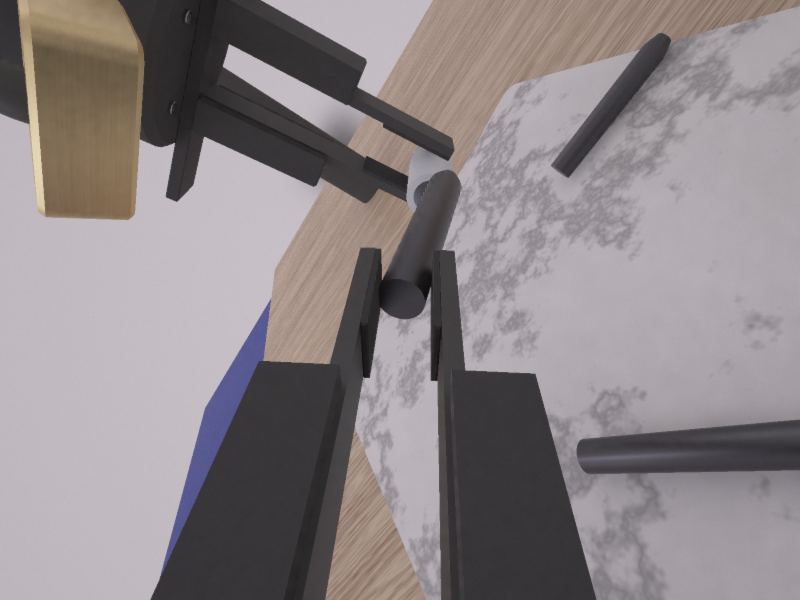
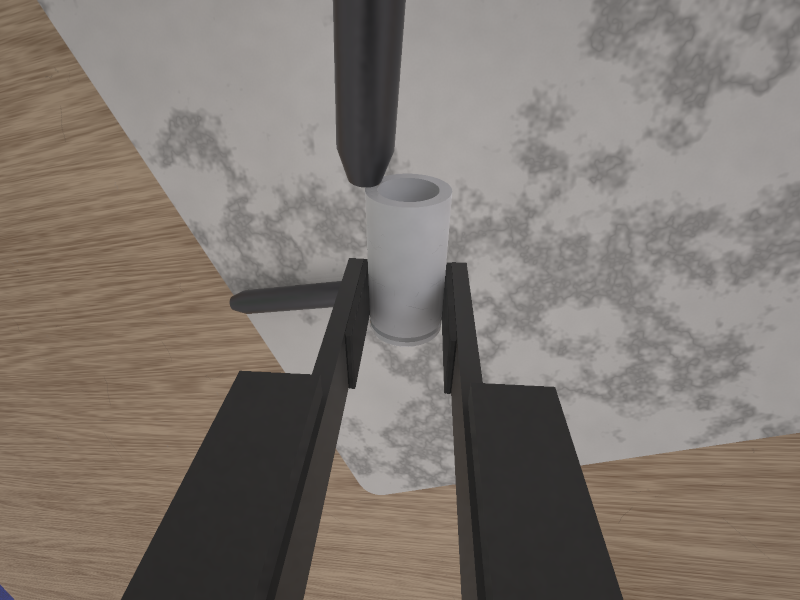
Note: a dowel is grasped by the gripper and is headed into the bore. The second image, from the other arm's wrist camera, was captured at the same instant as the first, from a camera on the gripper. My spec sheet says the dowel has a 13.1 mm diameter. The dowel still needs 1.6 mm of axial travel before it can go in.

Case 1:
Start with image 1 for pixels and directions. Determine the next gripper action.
Tilt the dowel's rear end 10 degrees to the right, pivoting on its tip. Shift the dowel 0.73 cm to the left and 0.79 cm away from the viewer. Then guide it straight in.
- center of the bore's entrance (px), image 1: (430, 197)
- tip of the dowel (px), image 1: (447, 179)
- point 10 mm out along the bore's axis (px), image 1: (430, 207)
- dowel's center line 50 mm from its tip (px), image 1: (424, 238)
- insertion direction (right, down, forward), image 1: [0.06, -0.61, 0.79]
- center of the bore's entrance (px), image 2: (408, 189)
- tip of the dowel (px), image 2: (364, 178)
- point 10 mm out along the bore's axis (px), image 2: (409, 146)
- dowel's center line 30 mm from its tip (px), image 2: (368, 36)
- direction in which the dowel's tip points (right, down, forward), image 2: [-0.08, 0.70, 0.71]
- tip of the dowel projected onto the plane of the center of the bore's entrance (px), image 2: (365, 184)
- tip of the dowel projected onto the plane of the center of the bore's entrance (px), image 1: (447, 178)

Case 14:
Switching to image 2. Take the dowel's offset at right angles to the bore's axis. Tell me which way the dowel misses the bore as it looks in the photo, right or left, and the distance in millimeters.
Left, 10.3 millimeters

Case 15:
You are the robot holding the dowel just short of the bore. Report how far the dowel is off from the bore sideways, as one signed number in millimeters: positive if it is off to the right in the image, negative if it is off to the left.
-10.3 mm

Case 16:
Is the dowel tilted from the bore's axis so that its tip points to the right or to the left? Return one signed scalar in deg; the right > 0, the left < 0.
-4
